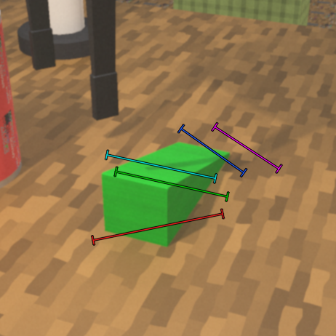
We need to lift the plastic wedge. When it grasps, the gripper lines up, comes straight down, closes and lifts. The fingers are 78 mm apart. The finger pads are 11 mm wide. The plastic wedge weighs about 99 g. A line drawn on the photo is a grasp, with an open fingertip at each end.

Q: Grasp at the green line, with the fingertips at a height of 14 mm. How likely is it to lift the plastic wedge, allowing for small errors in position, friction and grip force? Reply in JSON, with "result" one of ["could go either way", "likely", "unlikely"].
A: {"result": "likely"}
